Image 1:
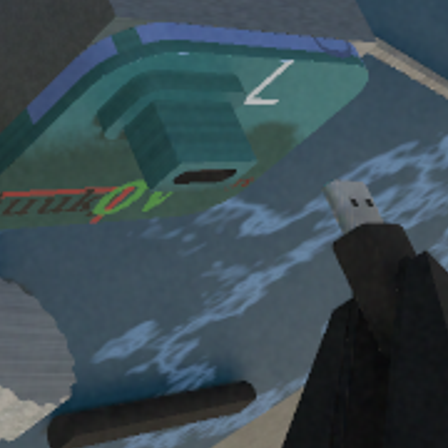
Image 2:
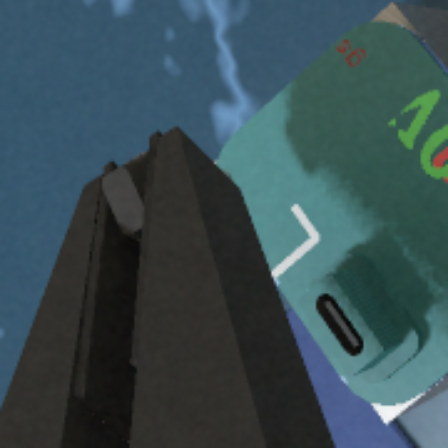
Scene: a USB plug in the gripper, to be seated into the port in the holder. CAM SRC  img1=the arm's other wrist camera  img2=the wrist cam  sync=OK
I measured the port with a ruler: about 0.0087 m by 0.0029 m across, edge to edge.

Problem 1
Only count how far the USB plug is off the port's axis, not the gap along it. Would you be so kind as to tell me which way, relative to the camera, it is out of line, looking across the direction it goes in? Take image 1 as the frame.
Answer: Away from the camera
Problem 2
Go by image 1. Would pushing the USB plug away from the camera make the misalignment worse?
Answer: Yes
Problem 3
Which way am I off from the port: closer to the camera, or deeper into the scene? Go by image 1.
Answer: Deeper into the scene.
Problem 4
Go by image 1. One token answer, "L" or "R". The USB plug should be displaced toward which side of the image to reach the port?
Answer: L
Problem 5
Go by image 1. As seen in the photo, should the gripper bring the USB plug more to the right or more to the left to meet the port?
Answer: It should bring it more to the left.
